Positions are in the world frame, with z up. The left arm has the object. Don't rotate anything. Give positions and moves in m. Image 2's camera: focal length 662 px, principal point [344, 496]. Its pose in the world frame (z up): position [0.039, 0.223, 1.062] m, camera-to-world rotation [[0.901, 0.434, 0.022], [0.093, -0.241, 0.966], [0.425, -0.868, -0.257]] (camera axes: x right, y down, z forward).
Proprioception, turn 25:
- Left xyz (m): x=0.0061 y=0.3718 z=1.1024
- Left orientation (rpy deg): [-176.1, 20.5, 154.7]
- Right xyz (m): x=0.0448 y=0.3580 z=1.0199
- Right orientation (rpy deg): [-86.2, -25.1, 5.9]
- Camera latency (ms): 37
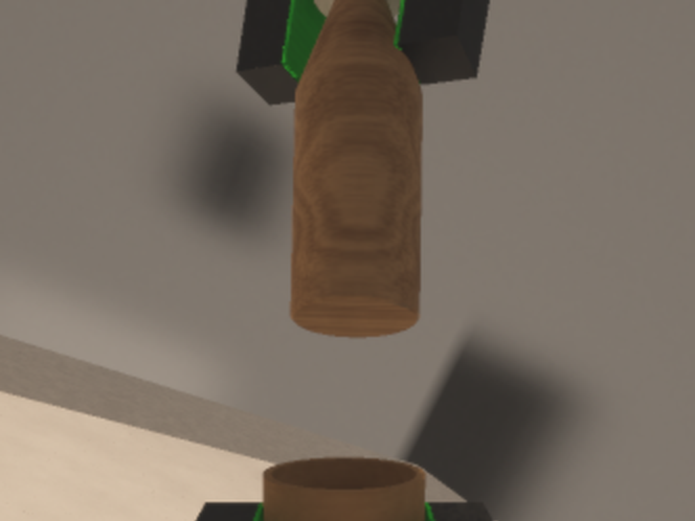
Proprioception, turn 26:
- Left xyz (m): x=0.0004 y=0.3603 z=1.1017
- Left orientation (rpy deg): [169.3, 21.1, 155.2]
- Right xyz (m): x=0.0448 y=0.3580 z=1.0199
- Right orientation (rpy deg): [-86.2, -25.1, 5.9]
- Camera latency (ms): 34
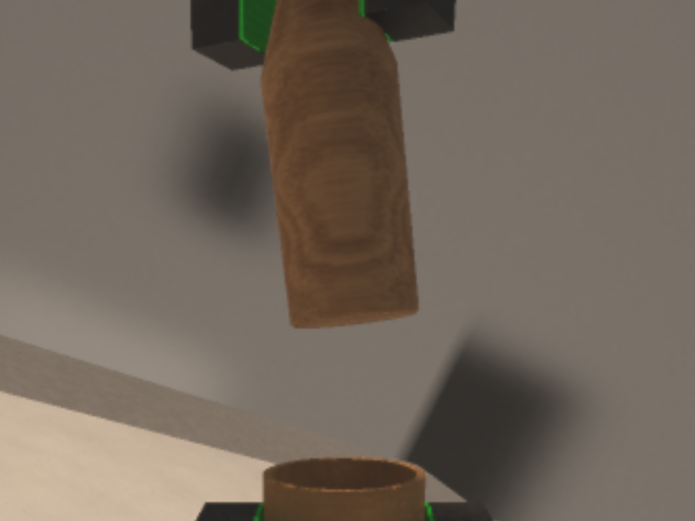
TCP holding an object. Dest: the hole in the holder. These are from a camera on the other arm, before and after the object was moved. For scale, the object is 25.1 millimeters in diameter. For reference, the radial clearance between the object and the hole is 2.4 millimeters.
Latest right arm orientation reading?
[-86.2, -25.1, 5.9]
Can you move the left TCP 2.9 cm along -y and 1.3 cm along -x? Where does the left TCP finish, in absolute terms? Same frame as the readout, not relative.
x=-0.0126 y=0.3313 z=1.1017
